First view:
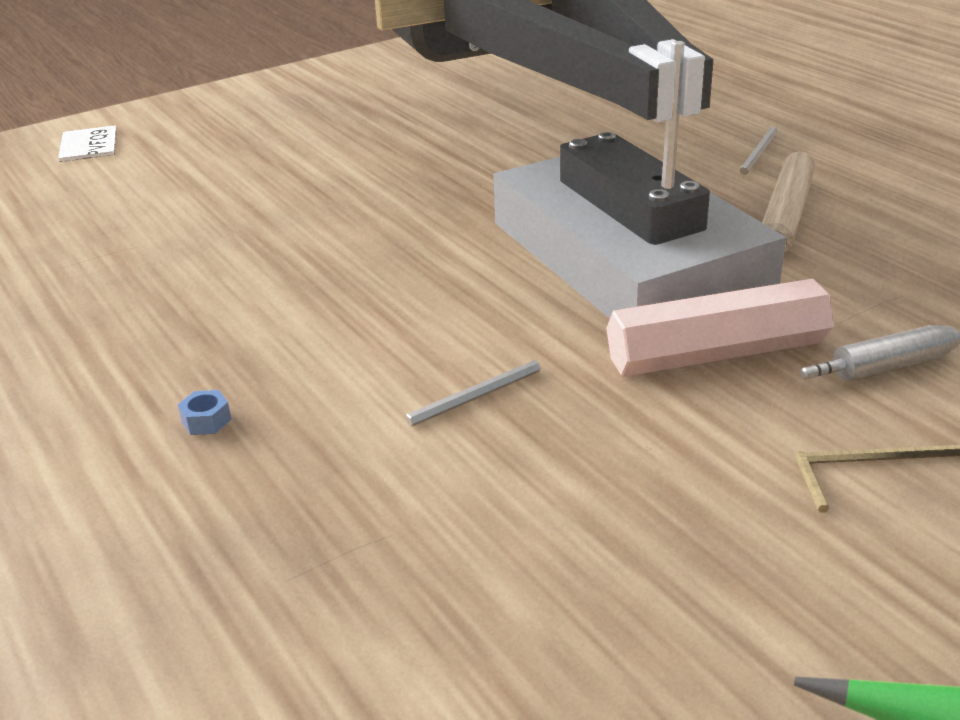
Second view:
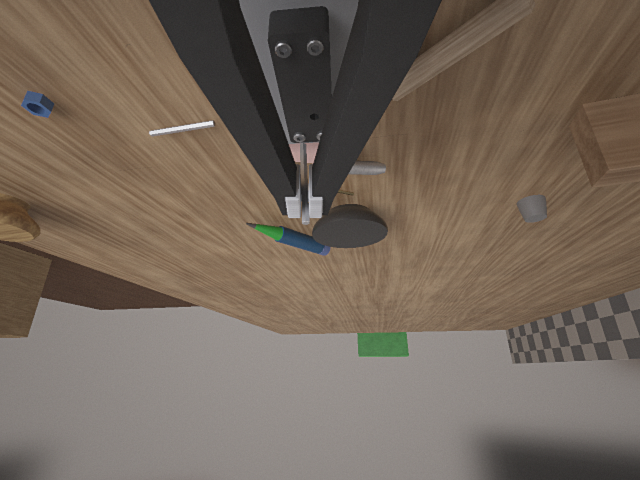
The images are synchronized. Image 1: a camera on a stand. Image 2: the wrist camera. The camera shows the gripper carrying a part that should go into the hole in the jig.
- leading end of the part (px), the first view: (667, 186)
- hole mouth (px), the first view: (658, 177)
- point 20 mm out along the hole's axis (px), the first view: (661, 121)
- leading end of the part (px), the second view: (303, 145)
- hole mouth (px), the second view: (314, 116)
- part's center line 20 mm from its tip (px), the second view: (304, 176)
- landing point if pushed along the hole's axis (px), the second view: (303, 138)
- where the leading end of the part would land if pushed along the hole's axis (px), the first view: (666, 199)

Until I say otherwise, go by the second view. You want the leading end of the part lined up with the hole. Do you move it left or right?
right

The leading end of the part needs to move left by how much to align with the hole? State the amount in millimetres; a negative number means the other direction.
-5.7

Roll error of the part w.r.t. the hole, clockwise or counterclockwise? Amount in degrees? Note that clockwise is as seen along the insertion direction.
Can't tell exactly from this view: somewhere between 23° clockwise and 9° counterclockwise. A closer look or another angle would help.

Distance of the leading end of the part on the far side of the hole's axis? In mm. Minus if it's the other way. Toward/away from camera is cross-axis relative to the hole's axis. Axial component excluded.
15.8

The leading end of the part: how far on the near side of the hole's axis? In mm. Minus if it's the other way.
-15.8

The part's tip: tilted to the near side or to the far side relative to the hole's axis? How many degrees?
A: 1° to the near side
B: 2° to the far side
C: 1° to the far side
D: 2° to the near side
B

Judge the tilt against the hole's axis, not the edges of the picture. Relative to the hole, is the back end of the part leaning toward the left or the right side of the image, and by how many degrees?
Toward the right side, 2 degrees

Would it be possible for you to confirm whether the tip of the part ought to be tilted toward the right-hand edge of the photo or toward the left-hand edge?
It ought to be tilted toward the right-hand edge.

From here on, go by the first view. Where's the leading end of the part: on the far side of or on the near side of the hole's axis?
near side

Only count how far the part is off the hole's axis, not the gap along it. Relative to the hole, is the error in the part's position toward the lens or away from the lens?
Toward the lens
